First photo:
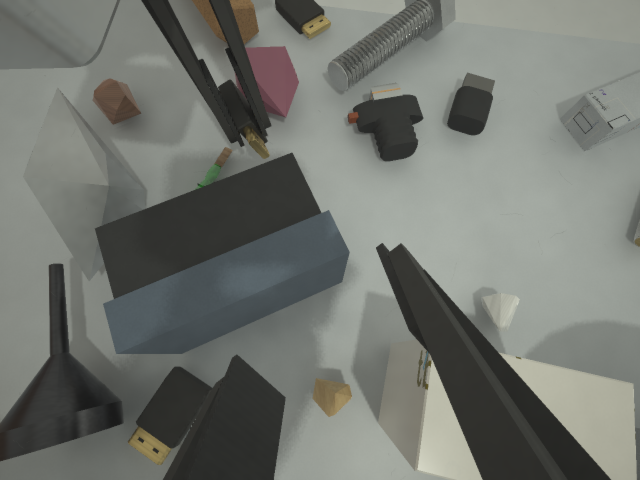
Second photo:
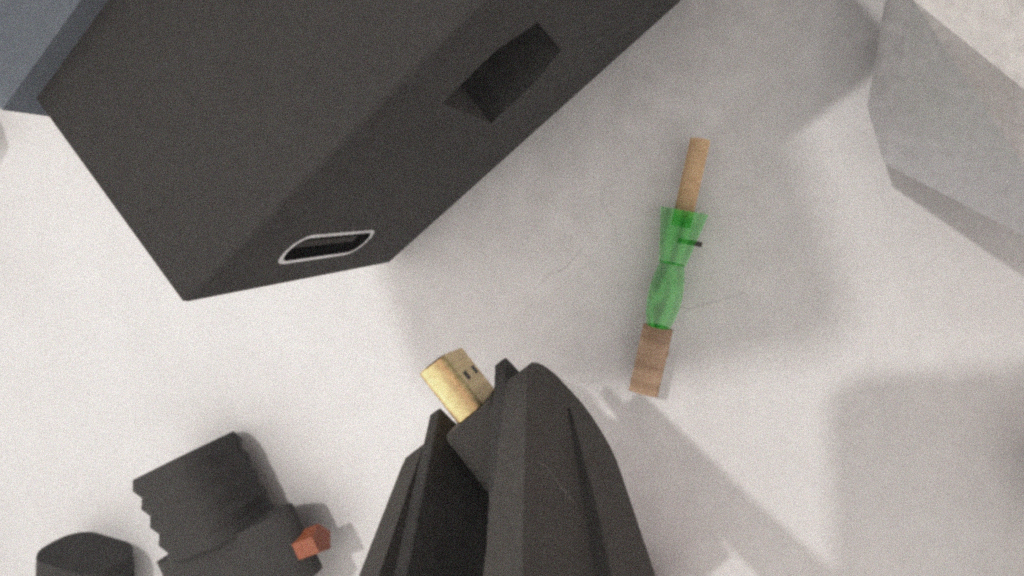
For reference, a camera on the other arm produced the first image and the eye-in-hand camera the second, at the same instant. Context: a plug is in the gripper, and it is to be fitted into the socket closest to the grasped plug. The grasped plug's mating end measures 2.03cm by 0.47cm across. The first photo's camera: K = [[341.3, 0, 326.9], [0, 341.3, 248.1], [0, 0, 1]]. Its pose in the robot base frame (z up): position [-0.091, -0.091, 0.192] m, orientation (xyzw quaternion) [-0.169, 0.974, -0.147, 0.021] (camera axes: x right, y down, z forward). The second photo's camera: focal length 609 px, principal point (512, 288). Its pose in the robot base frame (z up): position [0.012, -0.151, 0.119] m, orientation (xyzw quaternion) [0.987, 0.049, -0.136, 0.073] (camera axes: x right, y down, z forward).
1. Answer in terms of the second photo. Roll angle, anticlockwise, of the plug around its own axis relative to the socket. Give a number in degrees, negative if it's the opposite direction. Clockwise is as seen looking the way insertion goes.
-16
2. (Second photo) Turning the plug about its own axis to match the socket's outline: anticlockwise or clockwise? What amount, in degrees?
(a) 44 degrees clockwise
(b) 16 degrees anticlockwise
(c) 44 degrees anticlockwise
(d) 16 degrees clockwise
b
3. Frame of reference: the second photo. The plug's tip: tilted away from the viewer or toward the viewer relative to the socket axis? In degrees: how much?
0 degrees
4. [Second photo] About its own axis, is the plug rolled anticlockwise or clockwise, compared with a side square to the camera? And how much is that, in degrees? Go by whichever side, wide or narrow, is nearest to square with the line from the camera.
anticlockwise, 11 degrees
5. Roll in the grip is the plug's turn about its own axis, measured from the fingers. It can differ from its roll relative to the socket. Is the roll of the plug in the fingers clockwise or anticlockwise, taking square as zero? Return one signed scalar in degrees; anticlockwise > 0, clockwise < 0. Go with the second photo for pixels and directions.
-11
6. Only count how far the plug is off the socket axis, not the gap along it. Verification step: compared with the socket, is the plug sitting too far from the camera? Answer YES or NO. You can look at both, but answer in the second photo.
YES
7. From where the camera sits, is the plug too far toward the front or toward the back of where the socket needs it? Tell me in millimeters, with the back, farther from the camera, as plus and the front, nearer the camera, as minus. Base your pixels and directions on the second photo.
+2.8 mm
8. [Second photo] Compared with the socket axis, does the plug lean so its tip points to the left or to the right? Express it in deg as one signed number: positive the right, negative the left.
-1
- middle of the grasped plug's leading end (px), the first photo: (260, 149)
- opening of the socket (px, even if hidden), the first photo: (278, 182)
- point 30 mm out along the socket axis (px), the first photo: (257, 136)
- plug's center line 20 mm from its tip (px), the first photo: (246, 121)
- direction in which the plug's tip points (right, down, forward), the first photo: [0.43, 0.86, -0.26]
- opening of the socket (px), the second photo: (330, 245)
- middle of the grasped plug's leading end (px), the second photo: (442, 359)
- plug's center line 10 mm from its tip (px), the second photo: (481, 409)
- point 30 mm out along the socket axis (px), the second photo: (446, 400)
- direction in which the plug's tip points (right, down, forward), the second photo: [-0.62, -0.78, 0.07]
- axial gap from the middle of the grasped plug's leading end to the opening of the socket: 0.0245 m
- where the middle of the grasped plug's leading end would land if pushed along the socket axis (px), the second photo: (350, 238)
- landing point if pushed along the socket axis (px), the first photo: (277, 187)
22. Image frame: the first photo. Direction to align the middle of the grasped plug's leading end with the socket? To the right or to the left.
right
